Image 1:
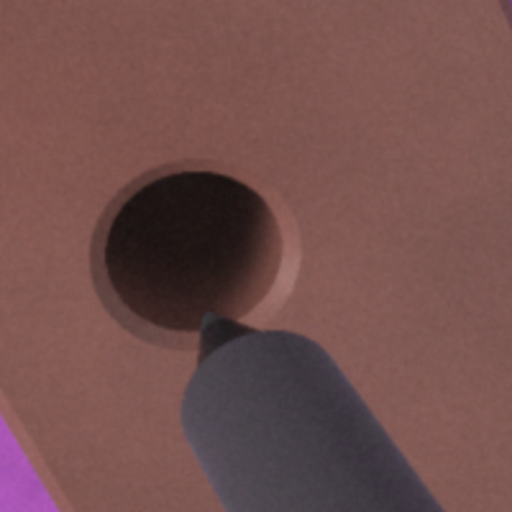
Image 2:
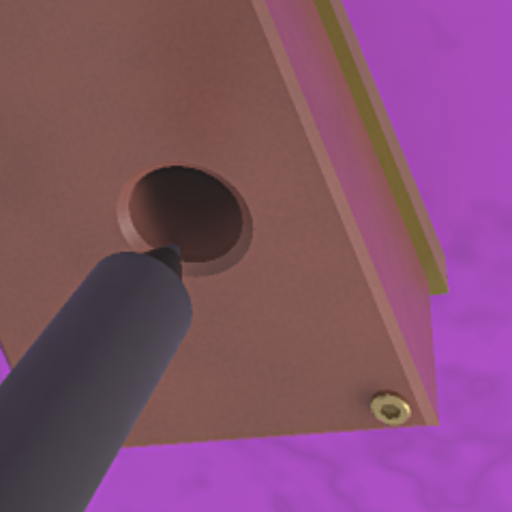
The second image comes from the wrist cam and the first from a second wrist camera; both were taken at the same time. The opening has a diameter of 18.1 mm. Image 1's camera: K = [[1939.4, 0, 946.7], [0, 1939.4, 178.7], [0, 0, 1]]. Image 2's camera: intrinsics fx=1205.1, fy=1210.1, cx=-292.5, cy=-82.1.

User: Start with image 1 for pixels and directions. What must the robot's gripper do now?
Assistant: Tilt the held marker's tail end 4.3° left and 9.4° toward the camera, pivoting on its leading end. Move the held marker 1.3 mm right and 2.8 mm toward the camera. Then guide it straight in.
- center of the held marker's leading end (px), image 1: (209, 319)
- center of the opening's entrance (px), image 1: (197, 255)
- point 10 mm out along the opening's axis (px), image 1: (207, 279)
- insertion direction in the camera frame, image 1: [-0.44, -0.21, 0.87]
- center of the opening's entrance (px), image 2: (183, 219)
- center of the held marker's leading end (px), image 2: (174, 248)
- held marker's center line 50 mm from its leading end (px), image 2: (71, 399)
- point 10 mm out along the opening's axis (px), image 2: (175, 250)
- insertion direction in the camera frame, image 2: [0.46, -0.29, 0.84]
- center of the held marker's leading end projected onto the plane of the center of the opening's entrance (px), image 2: (186, 204)
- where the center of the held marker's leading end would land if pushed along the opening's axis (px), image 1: (195, 283)

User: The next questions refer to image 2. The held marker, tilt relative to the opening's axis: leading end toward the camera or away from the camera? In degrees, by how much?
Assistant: away, 6.4°

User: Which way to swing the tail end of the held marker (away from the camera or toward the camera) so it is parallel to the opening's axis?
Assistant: away
